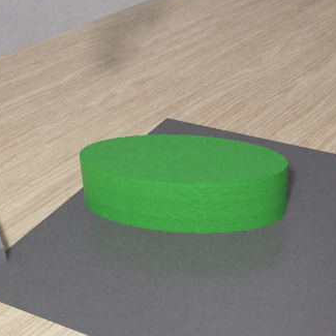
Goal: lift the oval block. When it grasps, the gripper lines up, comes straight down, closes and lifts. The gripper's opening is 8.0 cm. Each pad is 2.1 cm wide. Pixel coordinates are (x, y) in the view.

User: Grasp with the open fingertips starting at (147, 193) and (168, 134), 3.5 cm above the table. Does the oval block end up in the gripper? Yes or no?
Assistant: Yes
